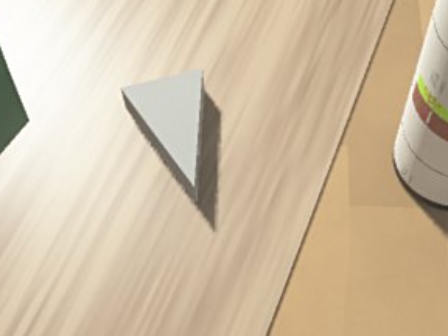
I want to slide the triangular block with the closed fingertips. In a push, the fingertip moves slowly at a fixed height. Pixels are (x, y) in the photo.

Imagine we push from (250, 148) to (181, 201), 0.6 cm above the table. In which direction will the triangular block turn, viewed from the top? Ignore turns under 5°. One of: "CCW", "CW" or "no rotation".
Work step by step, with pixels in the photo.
In the photo, it goes mostly left.
The center of mass is at (173, 122).
The push's line passes below the center of mass.
Pushing left, below the center of mass, turns it clockwise.
Answer: CW
